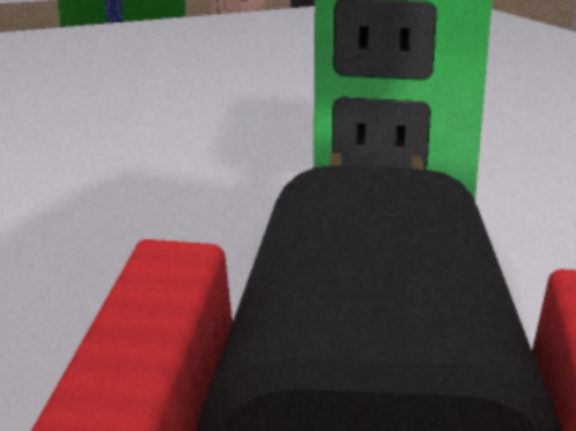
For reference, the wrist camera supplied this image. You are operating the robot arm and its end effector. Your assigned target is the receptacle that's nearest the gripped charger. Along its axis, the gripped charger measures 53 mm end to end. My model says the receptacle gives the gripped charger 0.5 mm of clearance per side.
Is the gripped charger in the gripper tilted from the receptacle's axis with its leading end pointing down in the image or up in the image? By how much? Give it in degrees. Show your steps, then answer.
Leading end at (375, 172)
30 mm back along its center line: (376, 287)
If it were straight, that would be at (361, 301)
The difference has a component of 14.6 px up in the image
At about 7.9 px/mm, that's 14.6 / 7.9 = 1.8 mm
Its rear end leans asin(1.8 / 30) = 3° that way, so its leading end points down in the image
Answer: down, 3°
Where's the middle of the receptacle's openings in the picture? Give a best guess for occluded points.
(384, 39)
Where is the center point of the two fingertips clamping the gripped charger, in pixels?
(380, 351)
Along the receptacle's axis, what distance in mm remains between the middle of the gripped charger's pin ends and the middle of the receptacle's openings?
Hard to tell from nearly end-on: roughly 75 to 93 mm. A look from the side would help.
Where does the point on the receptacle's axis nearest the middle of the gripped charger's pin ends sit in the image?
(363, 174)
